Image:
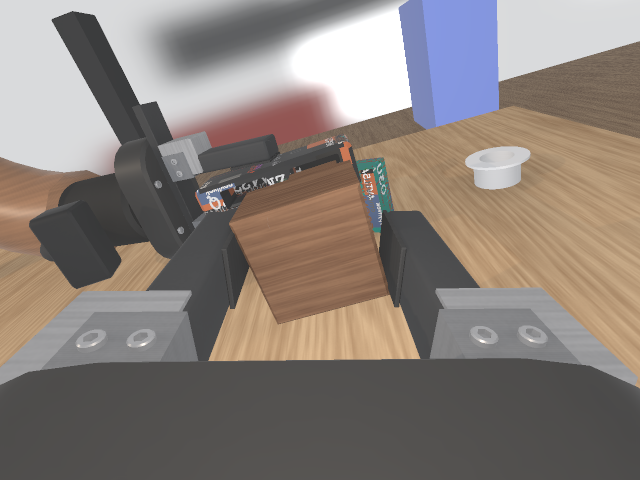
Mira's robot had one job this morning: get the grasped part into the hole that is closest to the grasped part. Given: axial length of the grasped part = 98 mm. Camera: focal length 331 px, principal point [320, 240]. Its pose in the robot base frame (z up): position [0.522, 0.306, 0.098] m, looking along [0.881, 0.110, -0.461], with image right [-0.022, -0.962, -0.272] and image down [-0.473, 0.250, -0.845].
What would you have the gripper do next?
Shift the grasped part 1 mm right and 2 mm toward the top of the picture. Then push it straight in.
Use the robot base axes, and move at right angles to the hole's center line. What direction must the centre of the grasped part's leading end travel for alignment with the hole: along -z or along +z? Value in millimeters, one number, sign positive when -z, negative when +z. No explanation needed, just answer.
-2
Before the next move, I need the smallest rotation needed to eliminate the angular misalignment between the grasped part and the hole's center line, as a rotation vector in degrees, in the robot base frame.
[0, 0, 0]
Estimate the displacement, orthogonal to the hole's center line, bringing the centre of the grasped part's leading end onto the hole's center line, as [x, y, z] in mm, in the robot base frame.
[0.1, -1.2, 1.5]
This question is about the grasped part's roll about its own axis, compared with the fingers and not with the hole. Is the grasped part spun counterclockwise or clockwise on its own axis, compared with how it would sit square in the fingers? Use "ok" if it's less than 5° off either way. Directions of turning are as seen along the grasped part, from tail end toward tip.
counterclockwise
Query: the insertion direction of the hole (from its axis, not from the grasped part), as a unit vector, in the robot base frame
[1.00, 0.00, -0.04]
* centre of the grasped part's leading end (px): [315, 175]
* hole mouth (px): [316, 170]
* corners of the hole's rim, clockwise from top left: [288, 169], [338, 152], [343, 172], [295, 188]
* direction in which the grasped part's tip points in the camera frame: [-0.01, -0.44, 0.90]
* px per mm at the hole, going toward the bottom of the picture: 1.7
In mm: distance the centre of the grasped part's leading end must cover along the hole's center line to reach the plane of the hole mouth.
Hard to tell from nearly end-on: about 0 to 9 mm. A look from the side would help.
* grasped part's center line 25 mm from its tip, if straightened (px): [314, 189]
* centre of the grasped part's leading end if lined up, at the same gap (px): [316, 172]
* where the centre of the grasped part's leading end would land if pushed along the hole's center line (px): [315, 174]
